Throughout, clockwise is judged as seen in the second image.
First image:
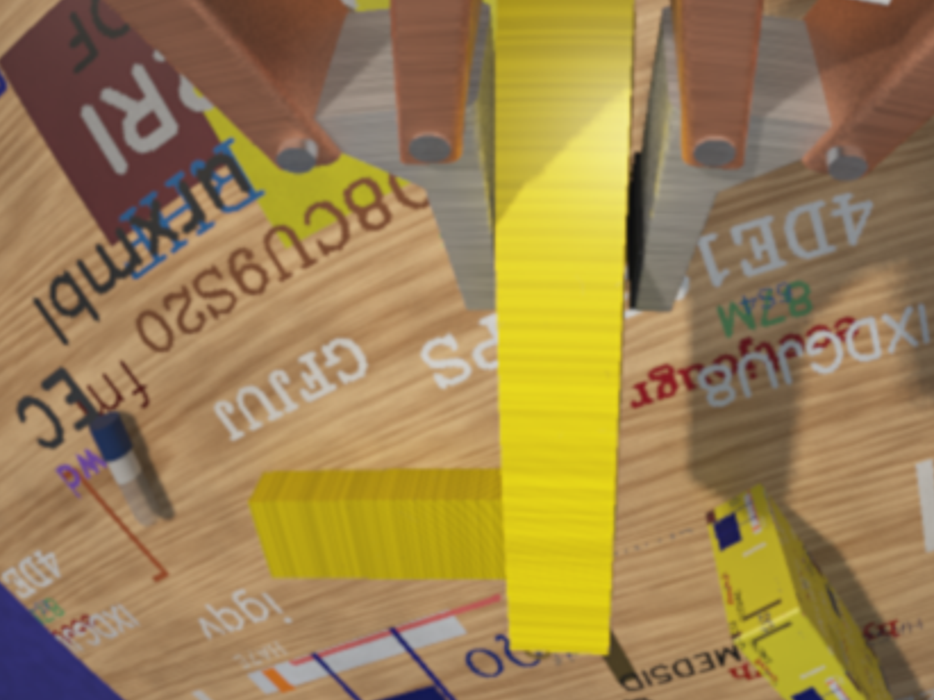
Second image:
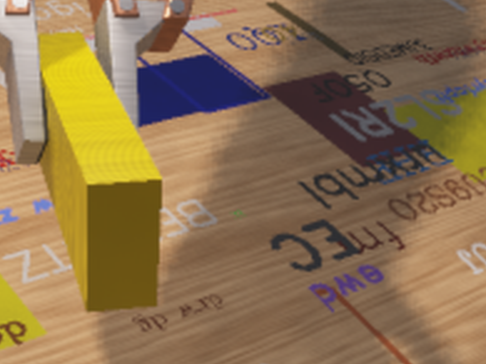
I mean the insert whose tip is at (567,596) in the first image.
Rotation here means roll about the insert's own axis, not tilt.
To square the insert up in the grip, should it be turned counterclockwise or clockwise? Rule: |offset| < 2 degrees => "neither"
Clockwise
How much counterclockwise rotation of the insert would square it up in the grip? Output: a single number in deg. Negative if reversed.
-5
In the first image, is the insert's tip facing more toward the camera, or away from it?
Away
